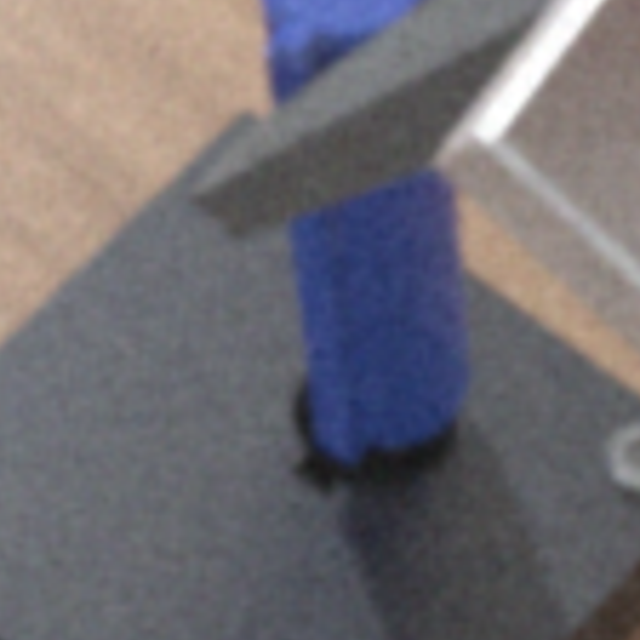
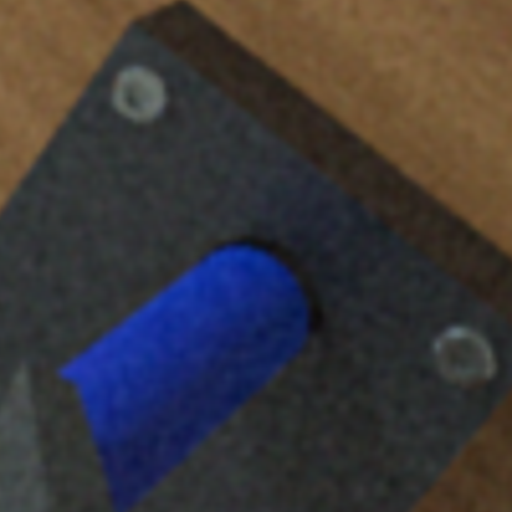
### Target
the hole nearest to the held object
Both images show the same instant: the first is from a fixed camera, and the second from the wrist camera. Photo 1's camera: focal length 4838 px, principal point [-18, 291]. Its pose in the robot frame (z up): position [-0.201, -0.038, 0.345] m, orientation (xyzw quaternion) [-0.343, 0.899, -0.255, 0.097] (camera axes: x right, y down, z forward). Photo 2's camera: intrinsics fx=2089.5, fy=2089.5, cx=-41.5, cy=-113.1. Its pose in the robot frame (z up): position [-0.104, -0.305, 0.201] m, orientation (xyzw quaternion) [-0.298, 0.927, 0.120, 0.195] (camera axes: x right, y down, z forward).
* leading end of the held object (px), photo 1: [391, 379]
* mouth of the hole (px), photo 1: [377, 412]
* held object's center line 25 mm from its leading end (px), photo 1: [377, 236]
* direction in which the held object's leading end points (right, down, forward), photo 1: [0.12, 0.46, 0.88]
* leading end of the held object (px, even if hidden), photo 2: [251, 305]
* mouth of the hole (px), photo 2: [255, 304]
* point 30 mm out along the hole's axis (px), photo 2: [156, 397]
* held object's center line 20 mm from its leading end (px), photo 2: [164, 379]
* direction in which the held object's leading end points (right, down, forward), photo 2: [0.53, -0.18, 0.83]
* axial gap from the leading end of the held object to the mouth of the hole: 4 mm
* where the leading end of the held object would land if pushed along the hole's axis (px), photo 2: [263, 295]
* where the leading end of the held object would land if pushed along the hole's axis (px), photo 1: [388, 402]

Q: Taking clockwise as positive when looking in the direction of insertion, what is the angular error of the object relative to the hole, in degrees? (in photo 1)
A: -7°

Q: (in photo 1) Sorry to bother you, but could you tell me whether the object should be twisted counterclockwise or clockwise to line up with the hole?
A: Clockwise

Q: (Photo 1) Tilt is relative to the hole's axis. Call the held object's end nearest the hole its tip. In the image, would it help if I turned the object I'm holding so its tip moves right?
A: No

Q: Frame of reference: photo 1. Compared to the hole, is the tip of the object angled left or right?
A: Right.

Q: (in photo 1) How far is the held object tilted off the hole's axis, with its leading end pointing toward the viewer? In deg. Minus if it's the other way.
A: -5

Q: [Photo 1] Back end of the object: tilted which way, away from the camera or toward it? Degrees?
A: Toward the camera, 5°

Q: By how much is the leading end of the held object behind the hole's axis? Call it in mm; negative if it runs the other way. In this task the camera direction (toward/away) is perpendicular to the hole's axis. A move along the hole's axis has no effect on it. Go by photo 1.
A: 1

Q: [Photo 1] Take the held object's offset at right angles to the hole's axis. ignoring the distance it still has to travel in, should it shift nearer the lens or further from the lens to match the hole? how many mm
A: nearer the lens, 1 mm

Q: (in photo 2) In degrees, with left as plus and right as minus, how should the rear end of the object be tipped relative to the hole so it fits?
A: -6°

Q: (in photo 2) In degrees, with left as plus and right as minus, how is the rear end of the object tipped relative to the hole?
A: +6°

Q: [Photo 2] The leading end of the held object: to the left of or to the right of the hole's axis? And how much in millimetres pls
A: right, 1 mm
